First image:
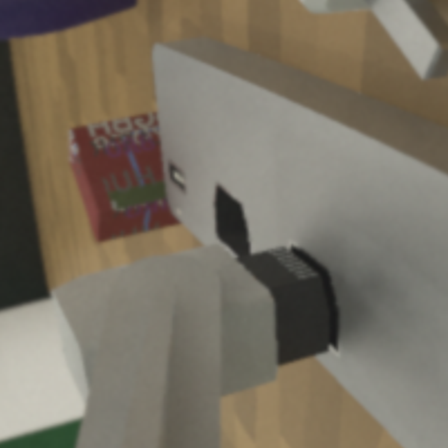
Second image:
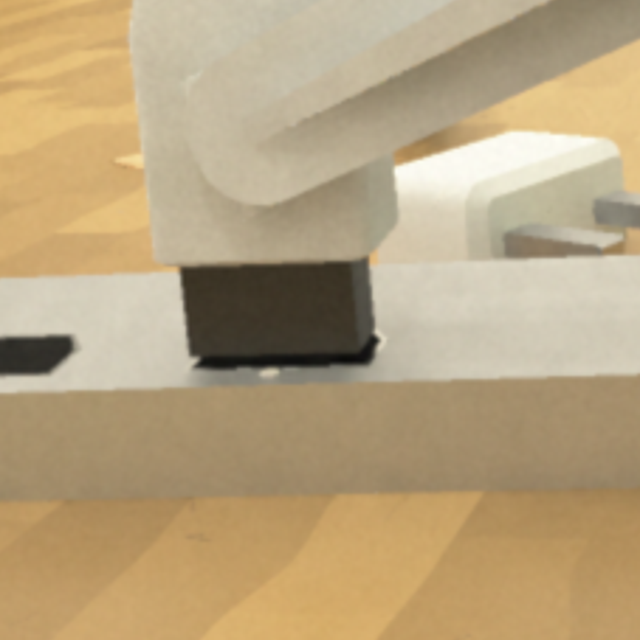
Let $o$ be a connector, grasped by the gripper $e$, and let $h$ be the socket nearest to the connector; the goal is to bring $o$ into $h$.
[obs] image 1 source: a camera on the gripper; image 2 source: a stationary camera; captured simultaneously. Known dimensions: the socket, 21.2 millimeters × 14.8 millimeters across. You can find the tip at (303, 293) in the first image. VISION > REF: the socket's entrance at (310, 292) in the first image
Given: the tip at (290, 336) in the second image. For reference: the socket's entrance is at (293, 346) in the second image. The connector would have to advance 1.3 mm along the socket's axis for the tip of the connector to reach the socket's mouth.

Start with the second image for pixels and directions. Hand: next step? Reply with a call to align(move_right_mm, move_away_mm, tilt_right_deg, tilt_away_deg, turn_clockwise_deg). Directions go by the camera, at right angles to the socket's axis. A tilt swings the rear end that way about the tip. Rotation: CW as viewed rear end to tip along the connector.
align(0.3, -0.1, 0, 0, 0)
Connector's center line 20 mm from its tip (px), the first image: (204, 320)
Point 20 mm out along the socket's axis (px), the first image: (211, 318)
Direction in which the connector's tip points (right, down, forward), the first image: [0.91, -0.25, 0.32]
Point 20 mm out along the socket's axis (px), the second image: (276, 186)
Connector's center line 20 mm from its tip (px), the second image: (273, 176)
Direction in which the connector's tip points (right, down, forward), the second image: [0.06, 0.98, 0.20]
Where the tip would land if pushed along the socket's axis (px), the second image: (291, 347)
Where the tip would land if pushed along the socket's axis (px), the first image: (309, 292)
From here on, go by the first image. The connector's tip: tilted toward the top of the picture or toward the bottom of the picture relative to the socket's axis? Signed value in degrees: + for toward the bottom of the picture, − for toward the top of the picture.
0
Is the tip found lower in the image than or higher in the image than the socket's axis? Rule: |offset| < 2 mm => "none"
none
